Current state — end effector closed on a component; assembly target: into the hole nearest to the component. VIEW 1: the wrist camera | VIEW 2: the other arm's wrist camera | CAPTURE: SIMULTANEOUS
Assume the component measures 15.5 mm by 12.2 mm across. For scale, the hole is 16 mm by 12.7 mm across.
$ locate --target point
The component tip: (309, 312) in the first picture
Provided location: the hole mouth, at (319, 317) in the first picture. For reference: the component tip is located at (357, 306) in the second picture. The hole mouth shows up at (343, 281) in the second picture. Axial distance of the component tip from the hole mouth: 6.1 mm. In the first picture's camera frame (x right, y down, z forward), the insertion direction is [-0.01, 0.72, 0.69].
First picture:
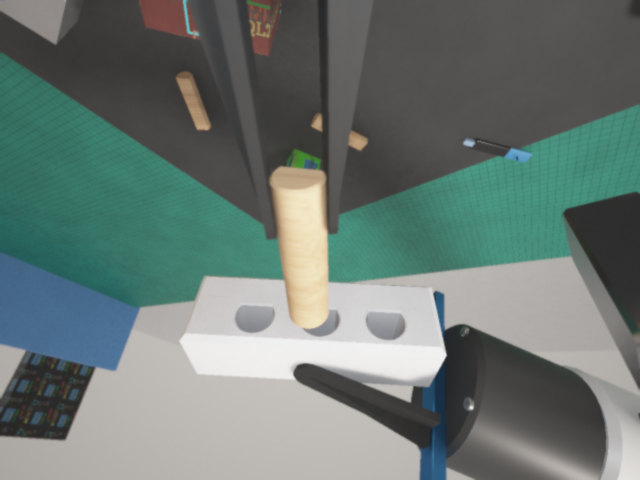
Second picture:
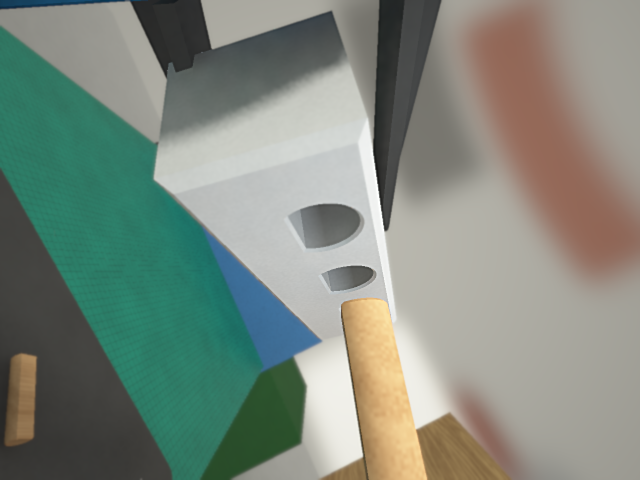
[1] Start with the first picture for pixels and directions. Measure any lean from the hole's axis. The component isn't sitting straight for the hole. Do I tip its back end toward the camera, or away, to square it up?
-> Toward

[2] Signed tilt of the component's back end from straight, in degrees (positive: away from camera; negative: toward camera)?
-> +2°

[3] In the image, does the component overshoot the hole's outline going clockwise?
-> Yes.

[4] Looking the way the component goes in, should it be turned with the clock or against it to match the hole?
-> Against it

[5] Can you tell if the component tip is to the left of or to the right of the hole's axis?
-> Left

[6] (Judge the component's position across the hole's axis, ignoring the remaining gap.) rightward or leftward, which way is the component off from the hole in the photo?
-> leftward

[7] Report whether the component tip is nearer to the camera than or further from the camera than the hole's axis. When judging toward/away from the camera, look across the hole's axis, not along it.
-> Nearer
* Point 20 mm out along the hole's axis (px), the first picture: (320, 287)
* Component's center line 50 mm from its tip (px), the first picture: (300, 211)
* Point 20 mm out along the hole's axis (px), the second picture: (360, 360)
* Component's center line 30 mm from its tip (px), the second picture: (381, 439)
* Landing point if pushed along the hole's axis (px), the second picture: (352, 285)
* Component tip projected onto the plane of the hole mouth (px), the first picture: (309, 320)
